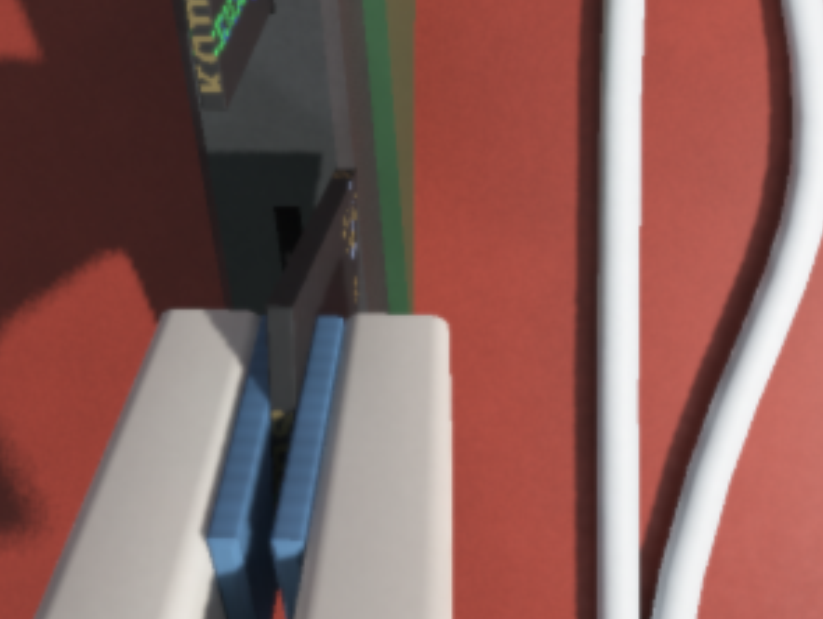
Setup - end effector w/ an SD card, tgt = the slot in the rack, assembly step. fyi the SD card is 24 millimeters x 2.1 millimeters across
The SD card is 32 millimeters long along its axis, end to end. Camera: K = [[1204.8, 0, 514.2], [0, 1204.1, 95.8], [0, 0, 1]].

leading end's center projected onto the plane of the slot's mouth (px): (358, 231)
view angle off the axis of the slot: 41°

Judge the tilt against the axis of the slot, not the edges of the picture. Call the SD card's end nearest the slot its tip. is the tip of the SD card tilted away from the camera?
yes

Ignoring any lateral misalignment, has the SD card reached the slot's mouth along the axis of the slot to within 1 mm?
no

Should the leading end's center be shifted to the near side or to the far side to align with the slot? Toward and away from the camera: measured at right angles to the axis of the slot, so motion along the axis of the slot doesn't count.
far side

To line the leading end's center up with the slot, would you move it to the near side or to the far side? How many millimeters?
far side, 10.8 mm

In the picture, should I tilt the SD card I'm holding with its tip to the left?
Yes

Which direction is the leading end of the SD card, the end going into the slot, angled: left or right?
right
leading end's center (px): (348, 277)
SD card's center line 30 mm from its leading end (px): (288, 433)
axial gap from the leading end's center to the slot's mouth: 7.9 mm
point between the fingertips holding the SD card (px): (312, 377)

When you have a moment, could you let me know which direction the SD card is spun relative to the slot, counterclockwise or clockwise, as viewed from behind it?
Clockwise

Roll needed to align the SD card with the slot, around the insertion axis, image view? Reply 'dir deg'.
ccw 2
